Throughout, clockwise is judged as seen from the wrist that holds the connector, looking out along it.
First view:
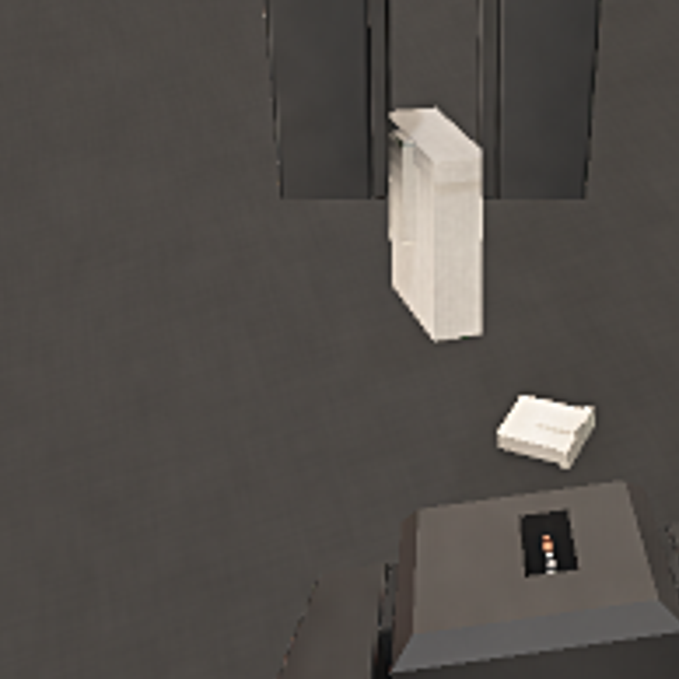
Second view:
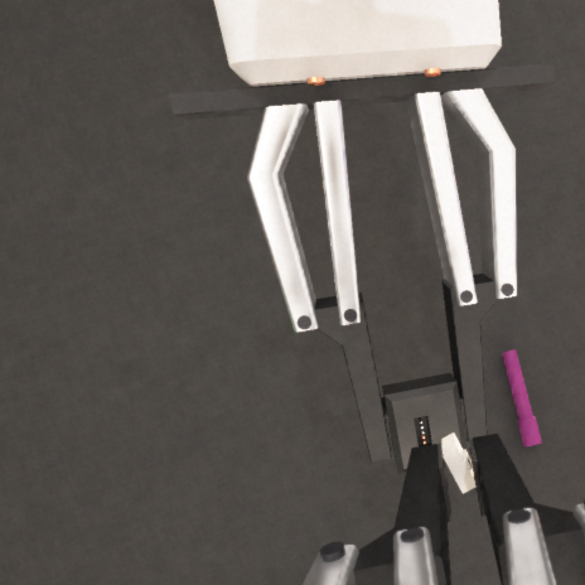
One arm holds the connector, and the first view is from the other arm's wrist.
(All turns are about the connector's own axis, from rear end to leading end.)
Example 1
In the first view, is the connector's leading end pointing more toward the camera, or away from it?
Away

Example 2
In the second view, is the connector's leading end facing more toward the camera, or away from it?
Away

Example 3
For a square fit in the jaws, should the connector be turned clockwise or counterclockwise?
Clockwise
